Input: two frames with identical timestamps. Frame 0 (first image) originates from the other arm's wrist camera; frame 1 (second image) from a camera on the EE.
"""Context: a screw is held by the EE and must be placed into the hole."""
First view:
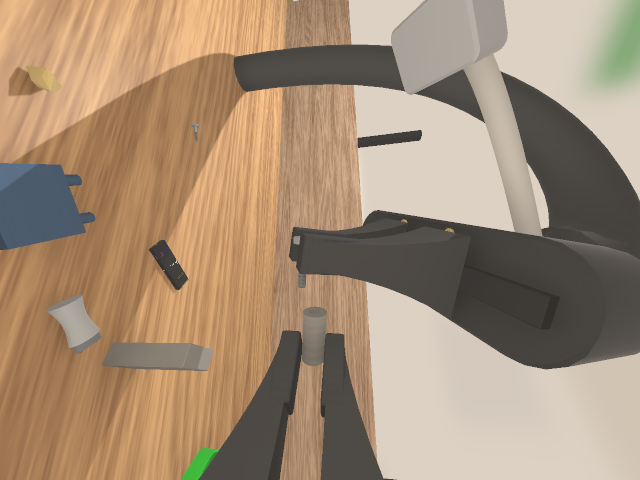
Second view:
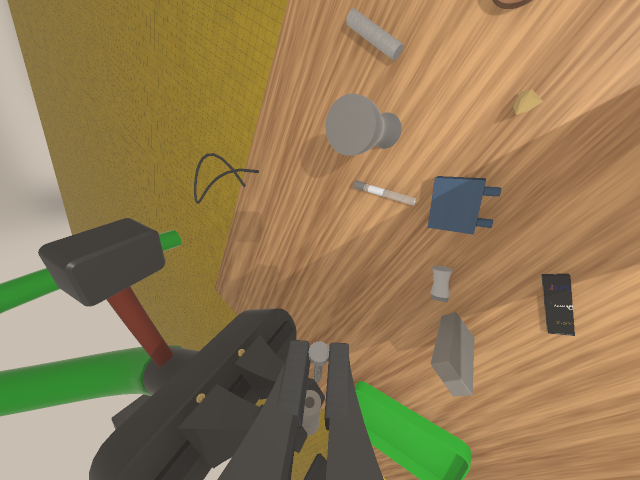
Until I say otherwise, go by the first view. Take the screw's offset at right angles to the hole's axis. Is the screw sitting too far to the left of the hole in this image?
Yes
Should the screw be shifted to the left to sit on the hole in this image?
No
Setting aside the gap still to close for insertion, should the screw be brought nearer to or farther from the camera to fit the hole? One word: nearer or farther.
nearer
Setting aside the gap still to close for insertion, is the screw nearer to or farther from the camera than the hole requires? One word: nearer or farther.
farther
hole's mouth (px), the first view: [315, 311]
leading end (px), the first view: [301, 287]
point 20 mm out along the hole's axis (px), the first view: [316, 270]
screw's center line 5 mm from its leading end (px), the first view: [302, 276]
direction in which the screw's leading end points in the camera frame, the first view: [-0.07, 0.99, 0.10]
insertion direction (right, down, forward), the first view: [-0.04, 0.99, 0.12]
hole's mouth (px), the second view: [309, 402]
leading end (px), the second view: [317, 378]
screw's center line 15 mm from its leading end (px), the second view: [318, 361]
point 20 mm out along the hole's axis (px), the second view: [310, 380]
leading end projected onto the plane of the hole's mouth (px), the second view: [317, 389]
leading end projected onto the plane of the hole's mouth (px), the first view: [301, 310]
